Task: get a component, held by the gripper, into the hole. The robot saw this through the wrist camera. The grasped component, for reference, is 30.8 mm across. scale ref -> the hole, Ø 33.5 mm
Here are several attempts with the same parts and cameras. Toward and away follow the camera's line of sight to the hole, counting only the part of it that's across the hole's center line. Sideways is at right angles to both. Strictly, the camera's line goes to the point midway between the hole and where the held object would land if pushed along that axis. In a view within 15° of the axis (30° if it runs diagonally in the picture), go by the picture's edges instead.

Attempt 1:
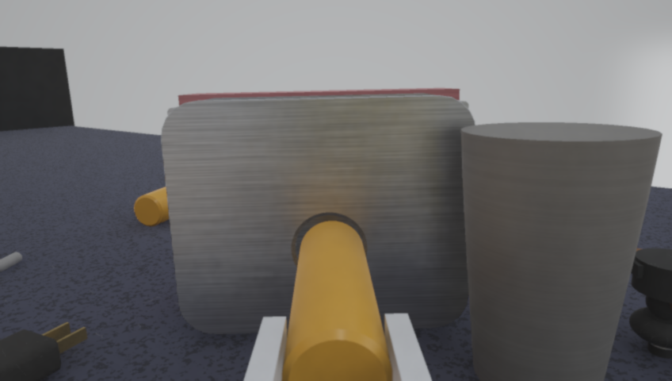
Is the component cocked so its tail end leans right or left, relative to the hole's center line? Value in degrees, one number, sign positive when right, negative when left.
0

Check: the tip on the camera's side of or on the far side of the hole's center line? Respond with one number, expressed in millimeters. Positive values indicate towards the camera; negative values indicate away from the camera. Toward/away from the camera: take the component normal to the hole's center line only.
0

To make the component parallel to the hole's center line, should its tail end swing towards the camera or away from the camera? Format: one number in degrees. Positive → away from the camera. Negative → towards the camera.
0
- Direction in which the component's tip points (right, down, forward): [-0.02, -0.22, 0.98]
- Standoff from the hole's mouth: 1 mm

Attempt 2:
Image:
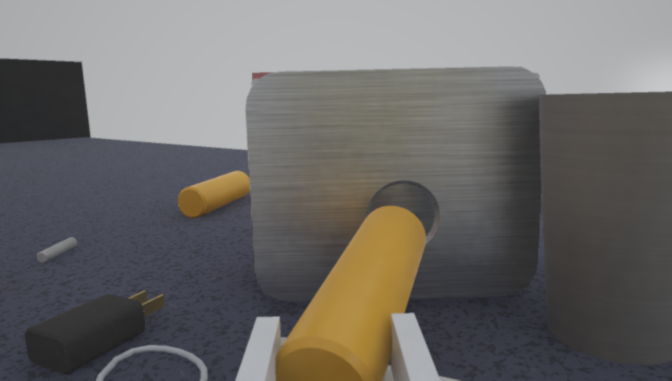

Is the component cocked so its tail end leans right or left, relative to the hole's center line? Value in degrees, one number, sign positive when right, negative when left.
-20

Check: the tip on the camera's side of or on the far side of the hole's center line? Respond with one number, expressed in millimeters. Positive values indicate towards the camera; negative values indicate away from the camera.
-1
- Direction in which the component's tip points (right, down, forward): [0.30, -0.31, 0.90]
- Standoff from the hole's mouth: 16 mm

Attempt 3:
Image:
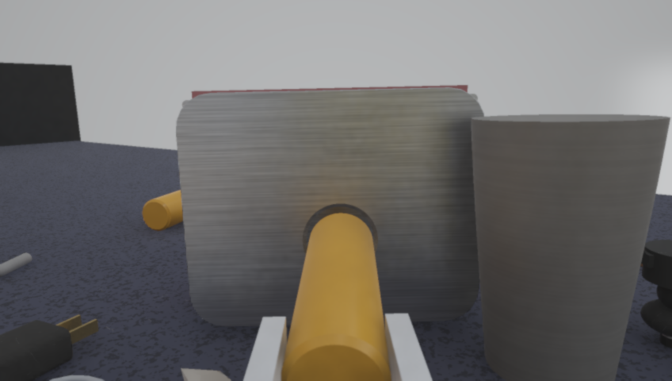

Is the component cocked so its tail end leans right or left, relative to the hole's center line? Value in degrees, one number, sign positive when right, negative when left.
-2

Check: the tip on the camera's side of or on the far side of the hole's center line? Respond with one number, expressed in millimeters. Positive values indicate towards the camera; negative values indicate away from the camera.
0

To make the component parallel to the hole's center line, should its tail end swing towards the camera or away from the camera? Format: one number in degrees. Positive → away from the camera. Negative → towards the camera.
-5
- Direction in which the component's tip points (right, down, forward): [0.02, -0.27, 0.96]
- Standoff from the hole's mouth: 4 mm
